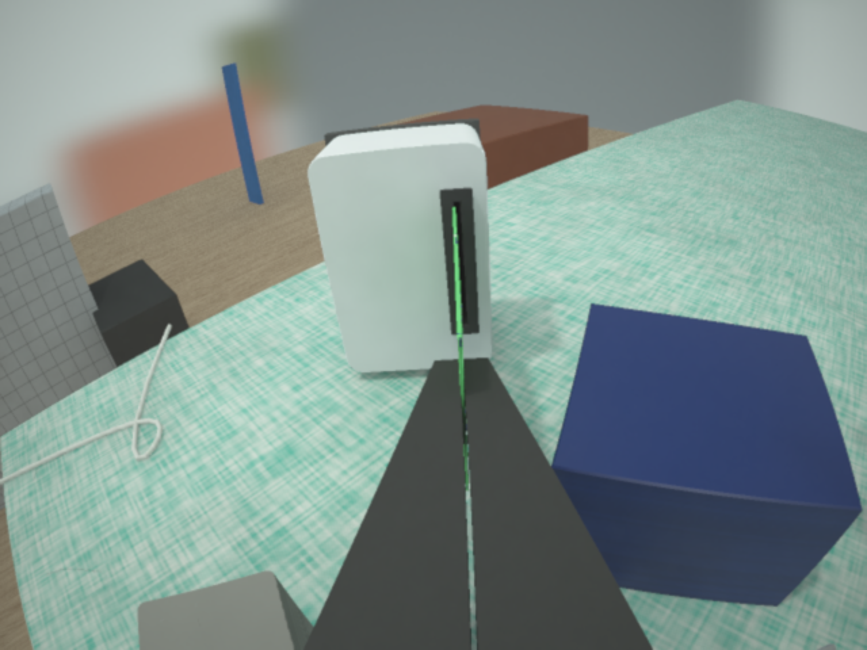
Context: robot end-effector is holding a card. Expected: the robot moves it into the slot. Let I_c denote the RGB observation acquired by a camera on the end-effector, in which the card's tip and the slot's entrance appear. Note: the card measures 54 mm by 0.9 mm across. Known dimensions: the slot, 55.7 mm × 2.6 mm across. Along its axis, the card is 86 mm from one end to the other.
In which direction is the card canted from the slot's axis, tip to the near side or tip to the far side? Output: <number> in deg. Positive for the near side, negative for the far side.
-0.6
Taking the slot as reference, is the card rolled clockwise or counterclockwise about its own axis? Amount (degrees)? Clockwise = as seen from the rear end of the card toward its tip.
Clockwise, 0.4°
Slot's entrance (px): (461, 267)
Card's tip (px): (457, 271)
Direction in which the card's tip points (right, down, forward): [0.02, -0.54, 0.84]
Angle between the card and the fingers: 0.6°
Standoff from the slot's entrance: 3 mm
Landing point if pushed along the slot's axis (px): (457, 267)
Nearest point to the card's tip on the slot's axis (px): (461, 271)
